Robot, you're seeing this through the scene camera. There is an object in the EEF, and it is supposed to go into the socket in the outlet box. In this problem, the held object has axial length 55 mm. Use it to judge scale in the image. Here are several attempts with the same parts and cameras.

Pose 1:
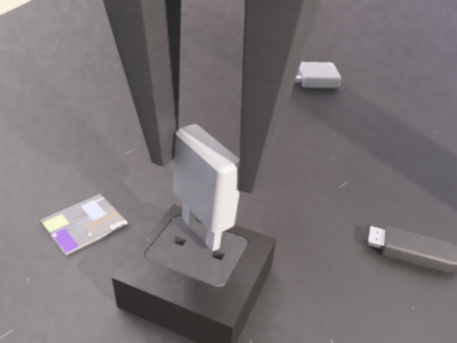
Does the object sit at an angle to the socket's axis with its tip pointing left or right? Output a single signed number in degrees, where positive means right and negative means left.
-4
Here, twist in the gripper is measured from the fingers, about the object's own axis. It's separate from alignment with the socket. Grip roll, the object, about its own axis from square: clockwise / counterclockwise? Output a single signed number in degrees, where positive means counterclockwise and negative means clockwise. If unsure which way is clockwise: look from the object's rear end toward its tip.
-29
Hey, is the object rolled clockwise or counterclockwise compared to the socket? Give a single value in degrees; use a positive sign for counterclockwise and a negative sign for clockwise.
-29
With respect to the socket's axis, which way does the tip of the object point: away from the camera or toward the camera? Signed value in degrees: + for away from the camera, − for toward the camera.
0
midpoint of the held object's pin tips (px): x=199, y=233
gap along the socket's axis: 5 mm

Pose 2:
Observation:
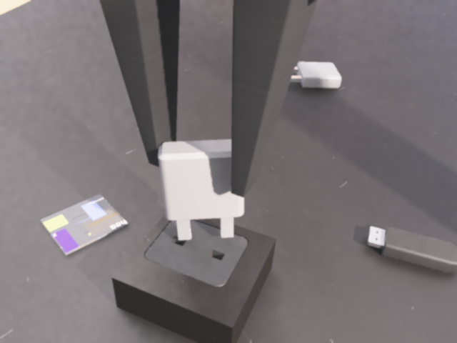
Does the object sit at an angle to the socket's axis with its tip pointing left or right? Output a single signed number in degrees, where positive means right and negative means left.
+3
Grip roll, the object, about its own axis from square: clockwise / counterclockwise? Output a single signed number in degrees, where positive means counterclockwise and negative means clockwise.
+31
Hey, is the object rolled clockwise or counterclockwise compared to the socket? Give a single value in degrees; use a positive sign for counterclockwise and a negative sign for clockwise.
+28
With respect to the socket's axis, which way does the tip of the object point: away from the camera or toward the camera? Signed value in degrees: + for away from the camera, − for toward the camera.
-1
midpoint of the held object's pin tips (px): x=206, y=236
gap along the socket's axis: 4 mm

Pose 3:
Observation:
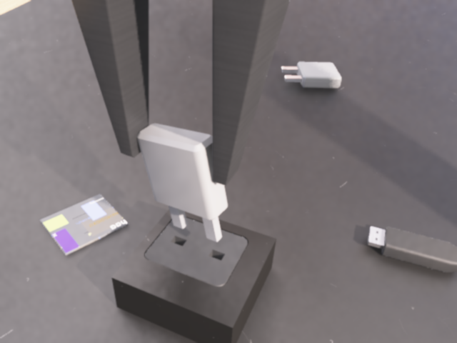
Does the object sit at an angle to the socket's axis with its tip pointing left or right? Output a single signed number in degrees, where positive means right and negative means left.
+11
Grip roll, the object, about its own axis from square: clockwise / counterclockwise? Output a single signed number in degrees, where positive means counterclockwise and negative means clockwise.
-12
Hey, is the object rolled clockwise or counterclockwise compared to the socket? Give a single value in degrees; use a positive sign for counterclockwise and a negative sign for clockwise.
-12
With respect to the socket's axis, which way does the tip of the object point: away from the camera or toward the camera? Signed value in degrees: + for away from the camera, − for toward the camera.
-5
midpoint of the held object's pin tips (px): x=197, y=231
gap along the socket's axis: 11 mm

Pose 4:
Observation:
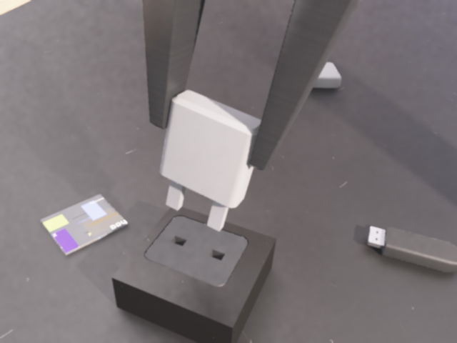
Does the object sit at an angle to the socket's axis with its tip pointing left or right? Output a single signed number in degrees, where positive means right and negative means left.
-10
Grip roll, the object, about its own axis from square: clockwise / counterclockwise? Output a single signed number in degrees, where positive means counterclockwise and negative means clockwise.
-2
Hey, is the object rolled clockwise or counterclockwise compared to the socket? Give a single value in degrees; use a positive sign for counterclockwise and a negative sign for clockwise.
-2
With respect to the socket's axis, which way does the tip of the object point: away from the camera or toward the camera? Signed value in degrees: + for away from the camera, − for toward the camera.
-3
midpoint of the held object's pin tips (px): x=193, y=216
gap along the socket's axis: 29 mm

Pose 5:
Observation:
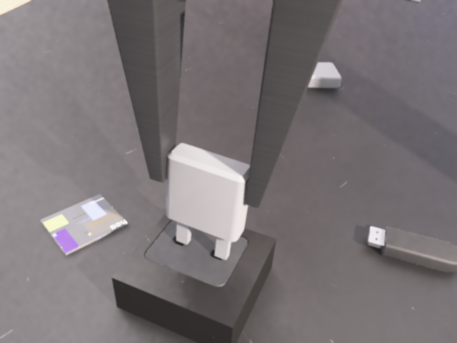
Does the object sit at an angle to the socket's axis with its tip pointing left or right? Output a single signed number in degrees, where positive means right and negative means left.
-3
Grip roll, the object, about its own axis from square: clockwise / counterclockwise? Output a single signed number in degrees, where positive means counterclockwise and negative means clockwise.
-7
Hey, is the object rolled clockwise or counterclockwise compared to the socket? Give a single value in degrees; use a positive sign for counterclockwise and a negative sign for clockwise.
0
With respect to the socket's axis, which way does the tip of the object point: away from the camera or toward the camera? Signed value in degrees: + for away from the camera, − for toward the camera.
-1
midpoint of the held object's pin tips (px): x=202, y=248
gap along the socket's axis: 1 mm

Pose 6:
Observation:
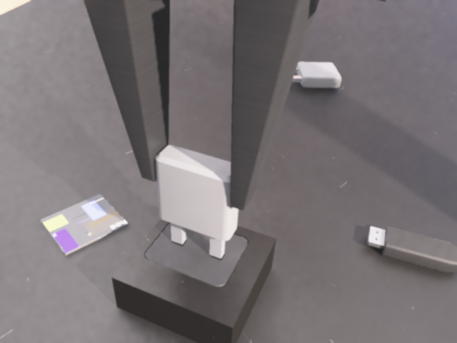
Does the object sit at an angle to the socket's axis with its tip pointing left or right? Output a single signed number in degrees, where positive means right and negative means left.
0
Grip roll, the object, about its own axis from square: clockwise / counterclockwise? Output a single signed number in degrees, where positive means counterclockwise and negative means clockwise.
0
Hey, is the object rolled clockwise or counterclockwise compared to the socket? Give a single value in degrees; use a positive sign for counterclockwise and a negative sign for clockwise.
0
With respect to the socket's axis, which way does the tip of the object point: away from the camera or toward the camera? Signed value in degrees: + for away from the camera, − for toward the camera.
0
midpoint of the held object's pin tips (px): x=197, y=247
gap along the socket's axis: 0 mm
